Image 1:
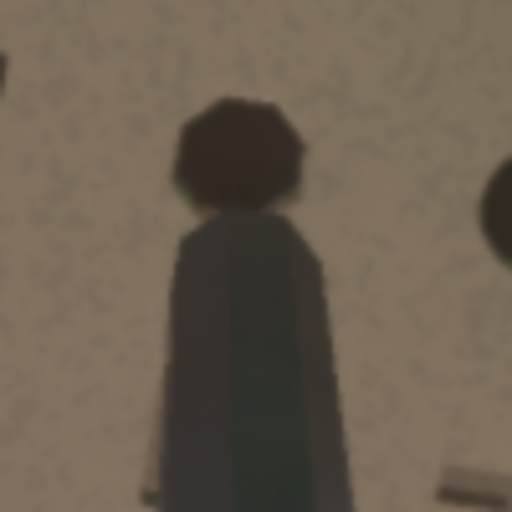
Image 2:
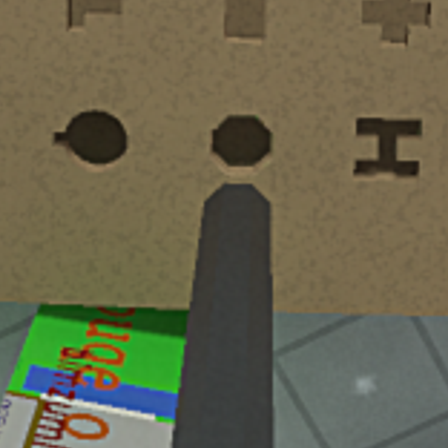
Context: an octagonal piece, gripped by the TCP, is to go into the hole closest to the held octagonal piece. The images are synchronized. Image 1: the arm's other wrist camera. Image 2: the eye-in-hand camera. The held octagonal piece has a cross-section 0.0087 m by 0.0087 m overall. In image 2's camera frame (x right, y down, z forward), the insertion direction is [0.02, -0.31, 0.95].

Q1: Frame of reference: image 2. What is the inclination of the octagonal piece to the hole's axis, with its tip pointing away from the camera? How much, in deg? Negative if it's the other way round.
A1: 1
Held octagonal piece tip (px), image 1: (245, 277)
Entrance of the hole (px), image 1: (240, 162)
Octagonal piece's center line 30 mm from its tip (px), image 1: (251, 448)
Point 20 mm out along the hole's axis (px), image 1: (242, 235)
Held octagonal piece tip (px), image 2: (237, 214)
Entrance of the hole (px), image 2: (241, 145)
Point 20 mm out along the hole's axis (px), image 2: (239, 189)
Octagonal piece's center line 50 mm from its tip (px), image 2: (226, 397)
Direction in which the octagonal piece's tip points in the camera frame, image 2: [0.02, -0.30, 0.95]
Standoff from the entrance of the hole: 30 mm
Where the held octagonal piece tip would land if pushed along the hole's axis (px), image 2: (241, 145)
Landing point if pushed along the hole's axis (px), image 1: (240, 163)
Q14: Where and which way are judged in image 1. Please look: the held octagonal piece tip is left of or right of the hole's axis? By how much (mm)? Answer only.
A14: 0 mm
